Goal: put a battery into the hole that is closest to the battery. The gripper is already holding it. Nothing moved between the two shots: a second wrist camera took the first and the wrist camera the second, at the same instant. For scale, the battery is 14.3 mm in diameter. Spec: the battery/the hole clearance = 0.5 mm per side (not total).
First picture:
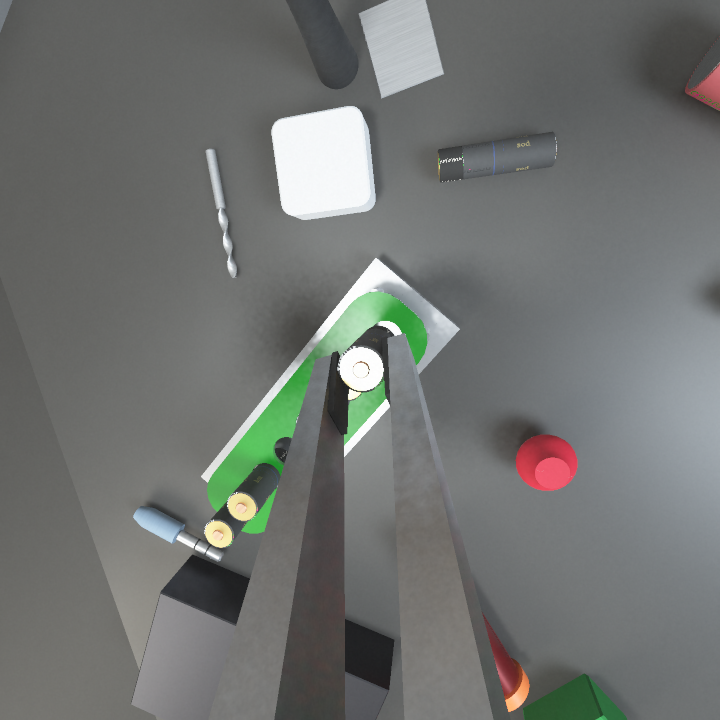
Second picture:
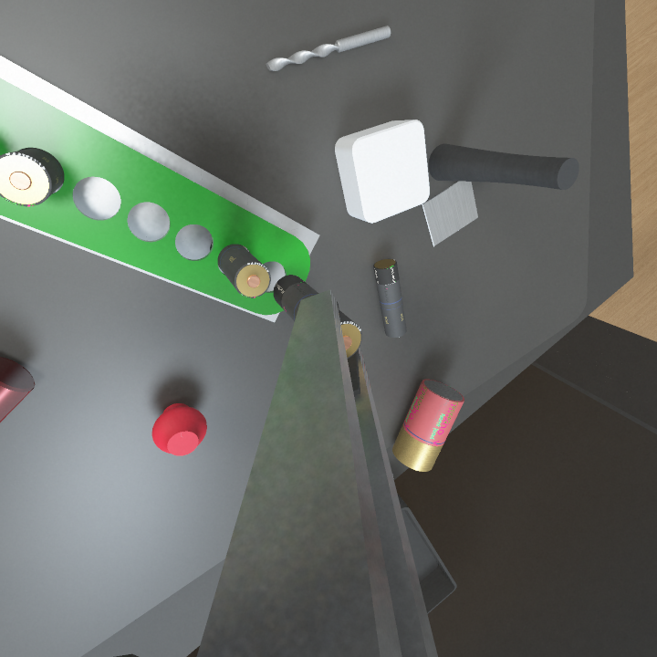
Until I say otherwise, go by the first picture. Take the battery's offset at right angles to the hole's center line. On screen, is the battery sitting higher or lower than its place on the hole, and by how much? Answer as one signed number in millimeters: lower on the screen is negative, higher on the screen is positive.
+1.1 mm
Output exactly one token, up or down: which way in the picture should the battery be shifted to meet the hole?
down
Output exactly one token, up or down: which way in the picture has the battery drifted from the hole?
up
